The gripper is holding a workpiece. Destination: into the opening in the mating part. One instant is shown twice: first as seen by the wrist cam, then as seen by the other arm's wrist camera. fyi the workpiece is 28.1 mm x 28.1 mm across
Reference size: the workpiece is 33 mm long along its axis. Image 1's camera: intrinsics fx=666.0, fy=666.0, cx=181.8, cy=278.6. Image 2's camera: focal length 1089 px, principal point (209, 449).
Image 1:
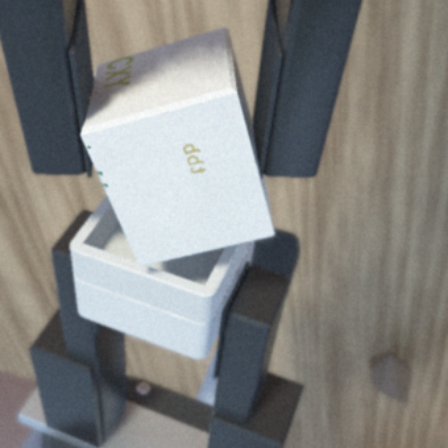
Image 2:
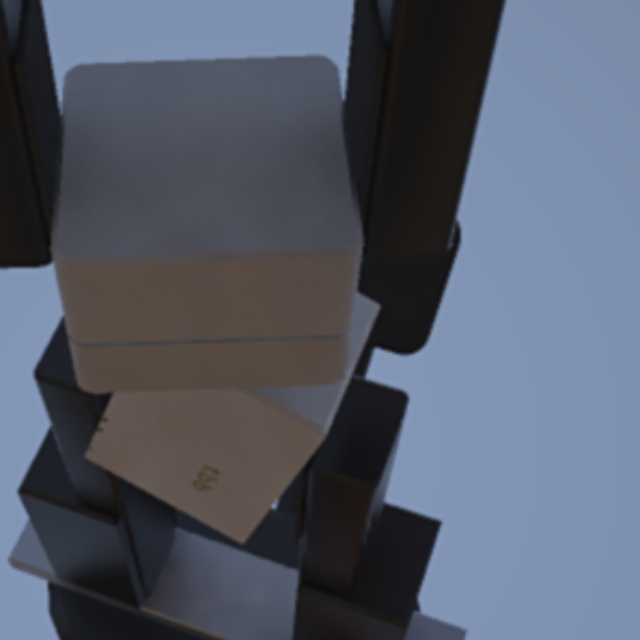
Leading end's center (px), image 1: (205, 212)
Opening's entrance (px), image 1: (169, 221)
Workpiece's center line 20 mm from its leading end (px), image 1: (178, 134)
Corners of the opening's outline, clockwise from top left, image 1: (139, 166), (250, 201), (204, 285), (82, 243)
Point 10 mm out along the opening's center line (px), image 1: (170, 188)
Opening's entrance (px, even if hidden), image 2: (208, 288)
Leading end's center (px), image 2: (269, 315)
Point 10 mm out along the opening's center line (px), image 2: (210, 336)
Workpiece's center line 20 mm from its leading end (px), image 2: (221, 396)
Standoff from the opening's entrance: 6.5 mm
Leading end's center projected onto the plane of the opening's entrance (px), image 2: (271, 284)
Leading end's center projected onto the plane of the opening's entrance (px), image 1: (203, 233)
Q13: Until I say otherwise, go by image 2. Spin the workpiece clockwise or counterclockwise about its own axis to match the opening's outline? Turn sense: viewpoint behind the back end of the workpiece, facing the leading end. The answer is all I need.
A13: Clockwise
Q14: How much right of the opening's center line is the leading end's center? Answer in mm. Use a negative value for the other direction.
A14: 8.4
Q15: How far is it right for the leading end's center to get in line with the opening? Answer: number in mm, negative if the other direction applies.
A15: -8.4
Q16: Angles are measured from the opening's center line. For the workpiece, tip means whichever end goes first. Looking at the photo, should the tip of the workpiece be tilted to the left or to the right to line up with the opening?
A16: To the left.
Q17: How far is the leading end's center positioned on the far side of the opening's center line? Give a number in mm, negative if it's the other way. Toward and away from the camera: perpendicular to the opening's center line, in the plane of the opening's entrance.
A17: 0.8
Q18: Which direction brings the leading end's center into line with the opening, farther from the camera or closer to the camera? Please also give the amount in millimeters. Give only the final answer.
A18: 0.8 mm closer
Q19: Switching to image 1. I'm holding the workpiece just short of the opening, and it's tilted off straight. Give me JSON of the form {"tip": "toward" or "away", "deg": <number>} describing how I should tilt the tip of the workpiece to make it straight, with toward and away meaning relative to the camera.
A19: {"tip": "away", "deg": 6.6}
